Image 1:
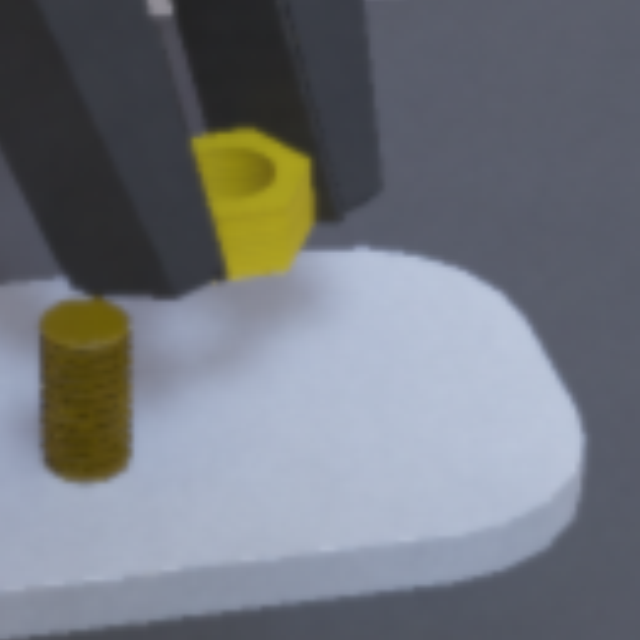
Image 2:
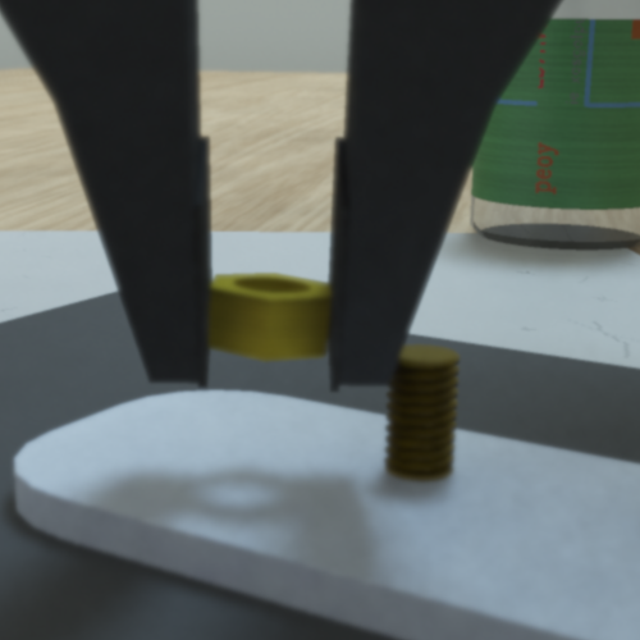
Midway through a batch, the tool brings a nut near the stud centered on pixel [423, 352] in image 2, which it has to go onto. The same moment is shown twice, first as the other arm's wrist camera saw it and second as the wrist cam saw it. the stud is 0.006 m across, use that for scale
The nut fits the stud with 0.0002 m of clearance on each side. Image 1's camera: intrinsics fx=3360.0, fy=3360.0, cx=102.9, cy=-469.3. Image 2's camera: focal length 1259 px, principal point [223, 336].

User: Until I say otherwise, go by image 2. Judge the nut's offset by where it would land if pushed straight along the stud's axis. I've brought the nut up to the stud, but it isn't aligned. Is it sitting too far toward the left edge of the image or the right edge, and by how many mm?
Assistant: The left edge, 12.8 mm
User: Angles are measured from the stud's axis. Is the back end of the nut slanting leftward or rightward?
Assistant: It slants rightward.
